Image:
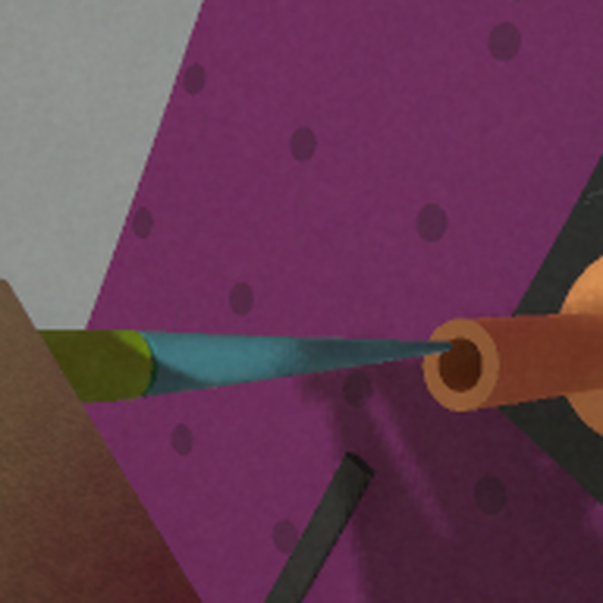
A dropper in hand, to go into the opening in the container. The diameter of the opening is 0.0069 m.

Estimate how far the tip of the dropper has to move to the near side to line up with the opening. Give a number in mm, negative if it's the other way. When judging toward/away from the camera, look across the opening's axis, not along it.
-2.5
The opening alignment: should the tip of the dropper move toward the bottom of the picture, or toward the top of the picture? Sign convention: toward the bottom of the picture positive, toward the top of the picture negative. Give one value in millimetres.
2.4
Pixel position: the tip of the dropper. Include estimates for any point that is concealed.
[447, 346]
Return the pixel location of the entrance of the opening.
[460, 365]
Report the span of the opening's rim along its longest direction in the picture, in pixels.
55
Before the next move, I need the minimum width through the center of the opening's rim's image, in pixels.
45
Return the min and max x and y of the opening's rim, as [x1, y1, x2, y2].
[438, 337, 482, 392]
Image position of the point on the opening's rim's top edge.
[458, 337]
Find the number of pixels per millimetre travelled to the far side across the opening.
6.5
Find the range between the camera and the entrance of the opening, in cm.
15.7 cm
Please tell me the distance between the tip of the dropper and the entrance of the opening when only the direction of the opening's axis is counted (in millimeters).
6.4
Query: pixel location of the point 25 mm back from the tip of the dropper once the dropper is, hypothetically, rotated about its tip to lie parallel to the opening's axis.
[319, 354]
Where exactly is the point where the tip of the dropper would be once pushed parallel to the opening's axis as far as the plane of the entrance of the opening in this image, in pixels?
[475, 344]
